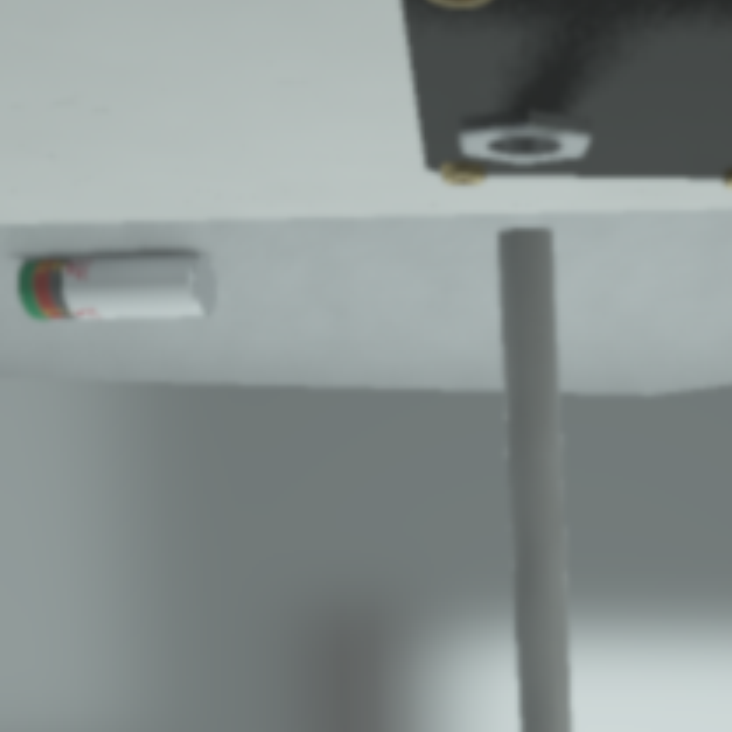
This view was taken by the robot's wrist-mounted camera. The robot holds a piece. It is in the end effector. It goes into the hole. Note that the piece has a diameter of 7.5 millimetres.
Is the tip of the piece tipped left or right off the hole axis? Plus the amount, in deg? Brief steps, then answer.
Tip at [525, 232]
50 mm back along its center line: [541, 613]
If it were straight, that would be at [526, 614]
The difference has a component of 14.9 px right
At about 7.18 px/mm, that's 14.9 / 7.18 = 2.1 mm
Its rear end leans asin(2.1 / 50) = 2° that way, so its tip points left
Final answer: 2° left
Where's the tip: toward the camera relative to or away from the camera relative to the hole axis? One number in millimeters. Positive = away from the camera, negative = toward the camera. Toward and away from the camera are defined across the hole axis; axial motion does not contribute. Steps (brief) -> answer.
Tip at [525, 232], hole at [524, 146]
Gap along the axis ≈ 10.1 mm
Pushed straight in, it lands at [524, 149]
Its miss has a component of 3.0 px away from the camera
Scale that way ≈ 1.94 px/mm
Offset = 3.0 / 1.94 = 1.5 mm
Final answer: 1.5
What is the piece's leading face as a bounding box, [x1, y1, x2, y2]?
[496, 227, 553, 238]
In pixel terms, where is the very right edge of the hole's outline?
[563, 146]
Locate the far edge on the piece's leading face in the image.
[525, 237]
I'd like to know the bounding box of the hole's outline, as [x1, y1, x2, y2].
[486, 136, 563, 156]
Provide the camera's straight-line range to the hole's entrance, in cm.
18.3 cm
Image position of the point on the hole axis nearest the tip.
[525, 230]
